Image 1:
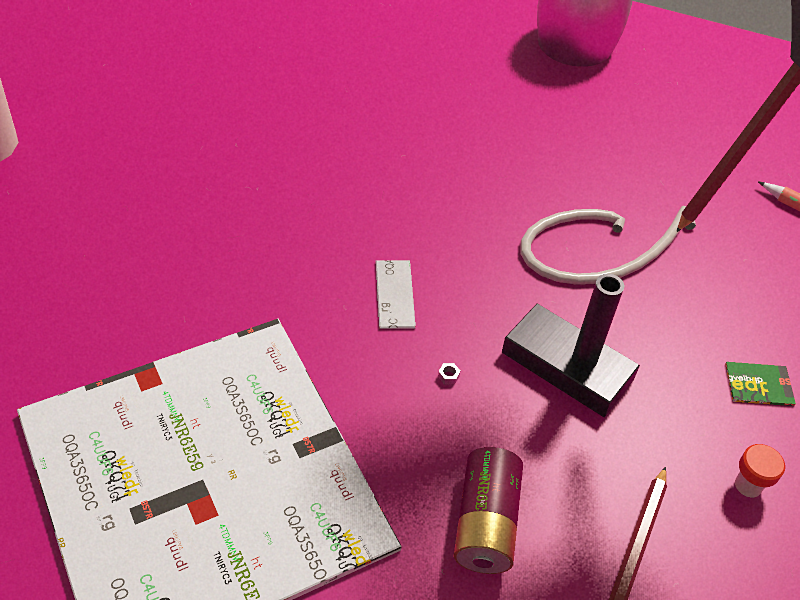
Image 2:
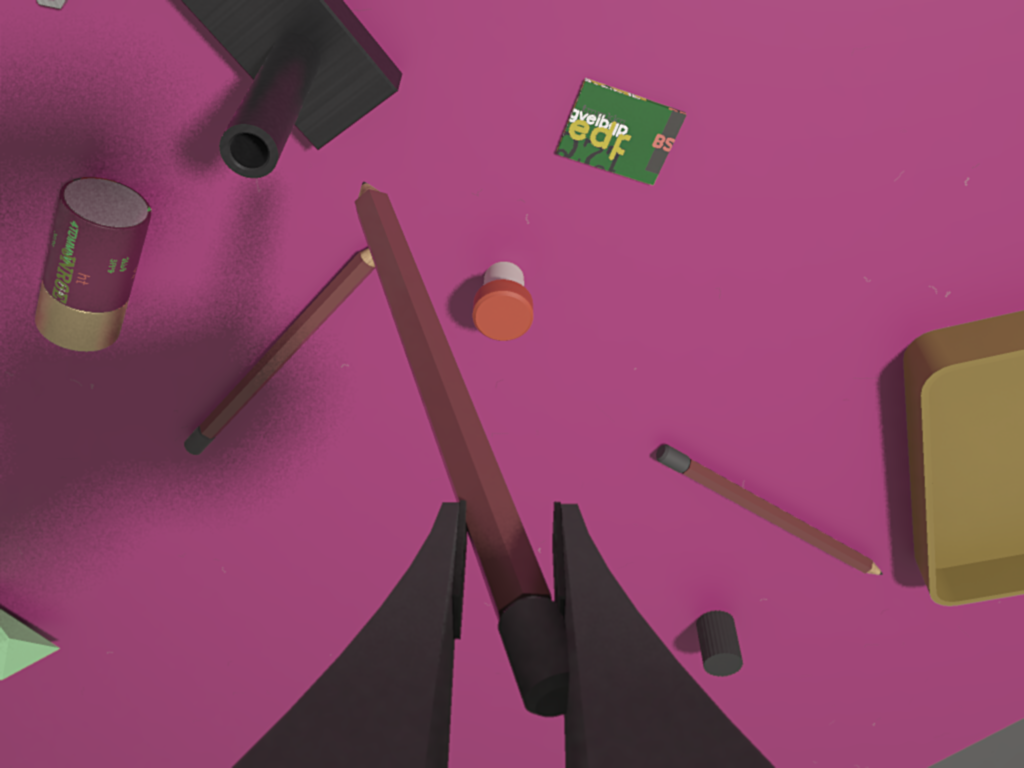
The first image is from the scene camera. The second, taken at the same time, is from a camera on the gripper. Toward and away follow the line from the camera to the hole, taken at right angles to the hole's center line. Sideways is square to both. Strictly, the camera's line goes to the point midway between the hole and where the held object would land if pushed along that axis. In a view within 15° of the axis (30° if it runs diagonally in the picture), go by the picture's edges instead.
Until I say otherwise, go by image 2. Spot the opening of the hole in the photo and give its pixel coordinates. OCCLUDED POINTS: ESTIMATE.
[248, 151]
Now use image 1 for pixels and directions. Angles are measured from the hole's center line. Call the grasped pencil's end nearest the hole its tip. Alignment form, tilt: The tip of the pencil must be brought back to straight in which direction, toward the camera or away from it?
The tip must be brought back 10° away from the camera.
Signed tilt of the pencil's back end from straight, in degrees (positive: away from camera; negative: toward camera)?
+10°
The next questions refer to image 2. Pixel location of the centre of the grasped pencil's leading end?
[364, 183]
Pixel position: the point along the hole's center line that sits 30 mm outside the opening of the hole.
[215, 217]
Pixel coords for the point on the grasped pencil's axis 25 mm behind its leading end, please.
[387, 245]
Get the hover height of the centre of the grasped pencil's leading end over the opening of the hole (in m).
0.0238
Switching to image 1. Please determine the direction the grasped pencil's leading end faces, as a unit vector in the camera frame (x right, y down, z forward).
[-0.34, 0.65, 0.68]
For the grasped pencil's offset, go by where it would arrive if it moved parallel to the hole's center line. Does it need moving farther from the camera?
No.
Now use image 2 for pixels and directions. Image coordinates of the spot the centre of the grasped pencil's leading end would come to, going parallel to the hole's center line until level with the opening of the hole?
[377, 133]
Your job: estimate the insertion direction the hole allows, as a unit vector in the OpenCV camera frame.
[0.01, -0.63, 0.78]
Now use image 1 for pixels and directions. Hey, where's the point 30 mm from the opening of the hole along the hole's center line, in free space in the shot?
[625, 239]
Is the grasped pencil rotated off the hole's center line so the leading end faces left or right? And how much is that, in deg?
14 degrees left
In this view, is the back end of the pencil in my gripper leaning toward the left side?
No
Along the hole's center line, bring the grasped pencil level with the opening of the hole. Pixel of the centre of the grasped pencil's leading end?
[663, 266]
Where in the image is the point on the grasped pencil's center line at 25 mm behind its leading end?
[707, 190]
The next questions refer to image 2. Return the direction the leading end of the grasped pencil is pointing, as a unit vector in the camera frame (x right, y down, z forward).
[-0.29, -0.61, 0.74]
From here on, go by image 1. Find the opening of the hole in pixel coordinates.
[610, 284]
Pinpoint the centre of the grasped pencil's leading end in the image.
[677, 231]
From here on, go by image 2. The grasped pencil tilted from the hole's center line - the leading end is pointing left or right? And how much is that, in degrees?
15 degrees left
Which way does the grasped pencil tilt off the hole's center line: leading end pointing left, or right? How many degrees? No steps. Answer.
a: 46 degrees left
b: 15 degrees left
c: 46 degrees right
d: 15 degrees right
b
